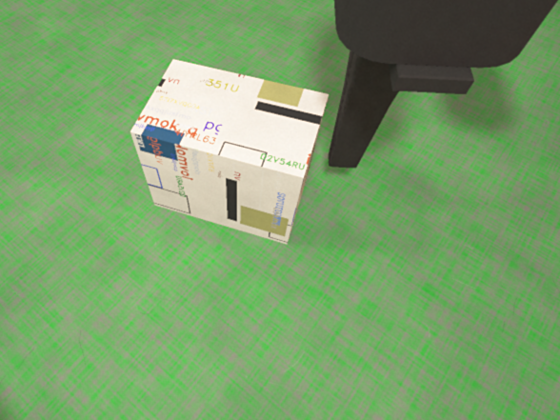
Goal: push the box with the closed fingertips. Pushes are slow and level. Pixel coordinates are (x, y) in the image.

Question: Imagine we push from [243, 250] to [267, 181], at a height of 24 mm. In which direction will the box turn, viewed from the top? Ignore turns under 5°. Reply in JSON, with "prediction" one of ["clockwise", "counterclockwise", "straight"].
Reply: {"prediction": "counterclockwise"}
